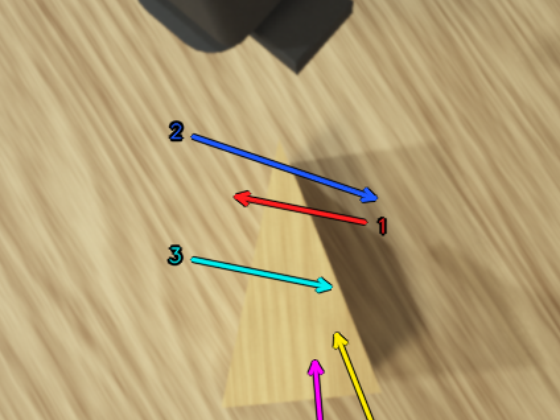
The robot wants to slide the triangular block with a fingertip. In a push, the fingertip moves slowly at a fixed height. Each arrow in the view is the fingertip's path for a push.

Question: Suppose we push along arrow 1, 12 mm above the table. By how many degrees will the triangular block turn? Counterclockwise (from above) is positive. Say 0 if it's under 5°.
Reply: 32
